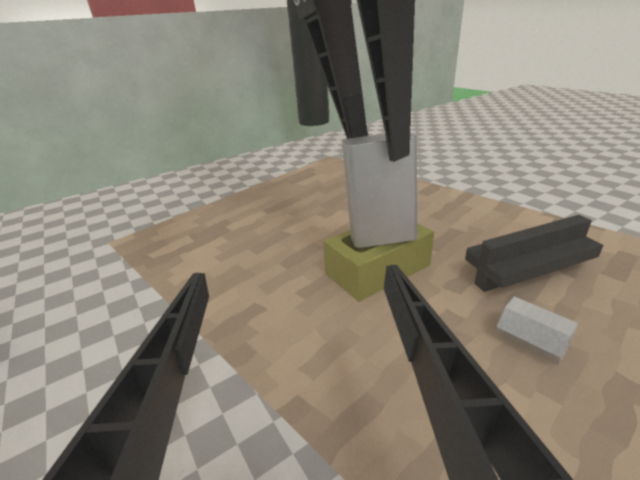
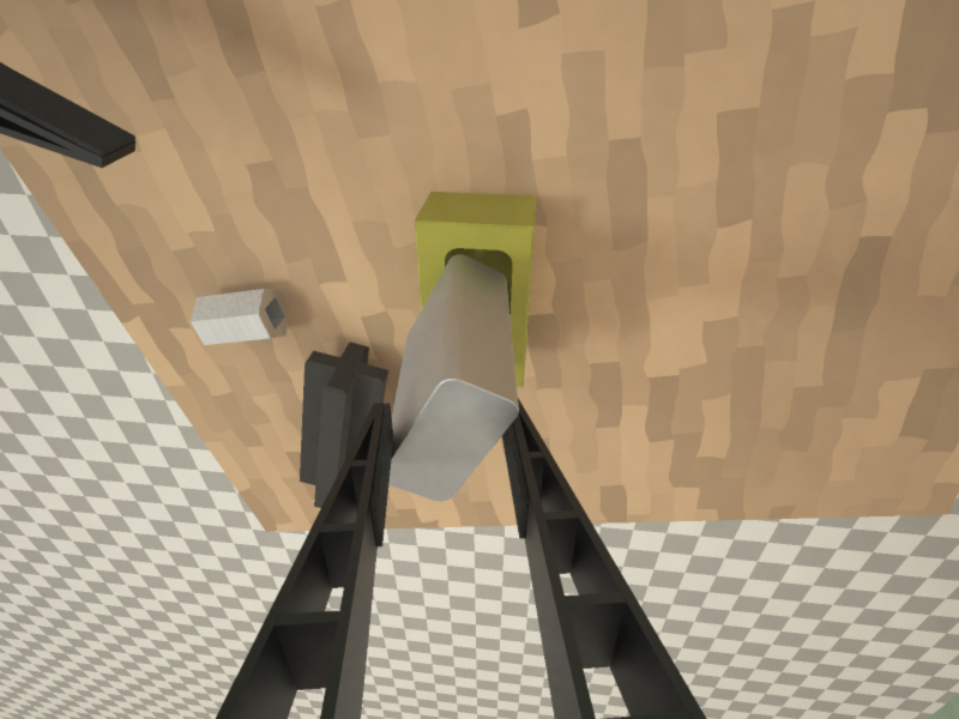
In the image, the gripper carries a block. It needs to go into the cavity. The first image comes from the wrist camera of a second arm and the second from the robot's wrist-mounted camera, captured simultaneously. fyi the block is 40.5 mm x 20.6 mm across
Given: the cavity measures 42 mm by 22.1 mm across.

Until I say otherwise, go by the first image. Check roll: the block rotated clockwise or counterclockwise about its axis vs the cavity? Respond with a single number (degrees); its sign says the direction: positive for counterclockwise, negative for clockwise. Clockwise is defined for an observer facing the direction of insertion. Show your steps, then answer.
Across its tip, its midline runs from (352, 241) to (414, 232)
Matched to the cavity, that would run from (358, 247) to (406, 227)
So it's rolled about 28° clockwise
So: -28
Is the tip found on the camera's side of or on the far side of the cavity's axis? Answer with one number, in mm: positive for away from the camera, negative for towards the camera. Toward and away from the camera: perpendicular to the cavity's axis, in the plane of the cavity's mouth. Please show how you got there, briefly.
The first image: tip at (383, 237), cavity at (373, 235)
The second image: tip at (454, 311), cavity at (478, 306)
Let g be the gap along the axis, d the offset away from the first image's camera, and s the offset to the right in the first image
s ≈ 6.2 mm
In the first image it looks -0.8 mm out along the axis: 0.86 g + 0.51 d - 0.01 s = -0.8
In the second image it looks -7.4 mm across the axis (right is positive): 0.86 d - 0.51 s = -7.4
Solving: g = 2.1 mm, d = -4.9 mm
So: -4.9
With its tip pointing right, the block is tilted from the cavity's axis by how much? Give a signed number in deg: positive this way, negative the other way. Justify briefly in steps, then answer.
Tip at (383, 237)
50 mm back along its center line: (379, 160)
If it were straight, that would be at (385, 162)
The difference has a component of 6.6 px left
At about 1.75 px/mm, that's 6.6 / 1.75 = 3.8 mm
Its tail end leans asin(3.8 / 50) = 4° that way, so its tip points right
So: 4
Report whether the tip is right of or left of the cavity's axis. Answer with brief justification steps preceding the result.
Tip at (383, 237), cavity at (373, 235)
Gap along the axis ≈ 2.1 mm
Pushed straight in, it lands at (383, 240)
Its miss has a component of 9.5 px right
Scale that way ≈ 1.55 px/mm
Offset = 9.5 / 1.55 = 6.1 mm
So: right
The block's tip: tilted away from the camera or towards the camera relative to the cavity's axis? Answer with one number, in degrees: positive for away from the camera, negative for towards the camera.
-5
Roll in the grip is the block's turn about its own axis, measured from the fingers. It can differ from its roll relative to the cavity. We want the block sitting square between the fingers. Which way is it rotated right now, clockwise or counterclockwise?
Right now it's rotated clockwise, by 28°.
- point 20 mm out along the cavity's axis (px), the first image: (374, 208)
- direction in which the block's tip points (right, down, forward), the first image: [0.12, 0.90, 0.43]
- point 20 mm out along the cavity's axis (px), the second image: (470, 339)
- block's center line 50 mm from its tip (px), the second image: (448, 410)
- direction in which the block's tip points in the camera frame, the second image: [0.00, -0.60, 0.80]
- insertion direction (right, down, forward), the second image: [0.11, -0.59, 0.80]
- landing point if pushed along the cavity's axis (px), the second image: (455, 308)
